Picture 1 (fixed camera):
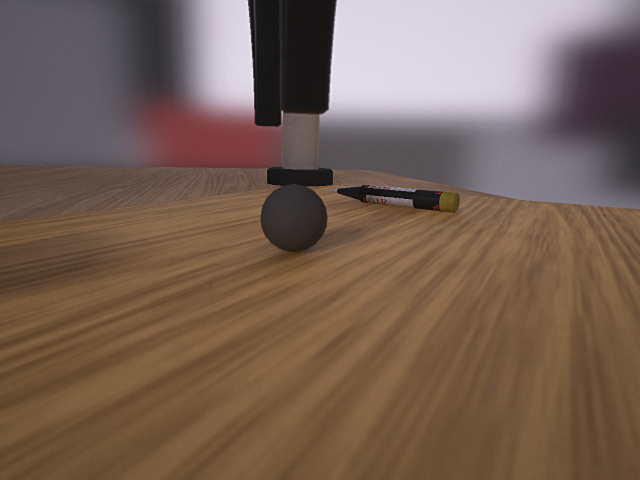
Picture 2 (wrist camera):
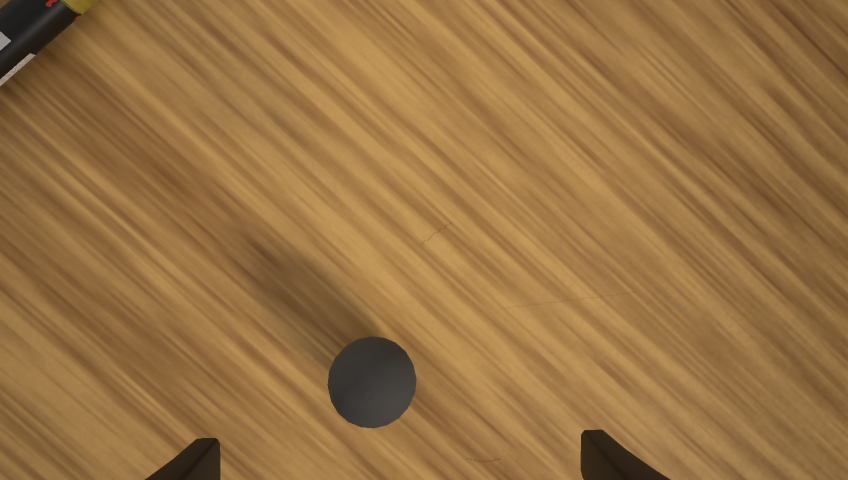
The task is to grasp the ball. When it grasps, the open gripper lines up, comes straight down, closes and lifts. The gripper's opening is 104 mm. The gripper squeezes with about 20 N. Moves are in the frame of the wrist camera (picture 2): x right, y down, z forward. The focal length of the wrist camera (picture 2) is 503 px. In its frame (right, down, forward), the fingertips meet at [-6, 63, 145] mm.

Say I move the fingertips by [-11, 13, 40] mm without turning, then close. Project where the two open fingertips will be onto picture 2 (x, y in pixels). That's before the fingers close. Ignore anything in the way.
[233, 449] and [516, 442]

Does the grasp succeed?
No.
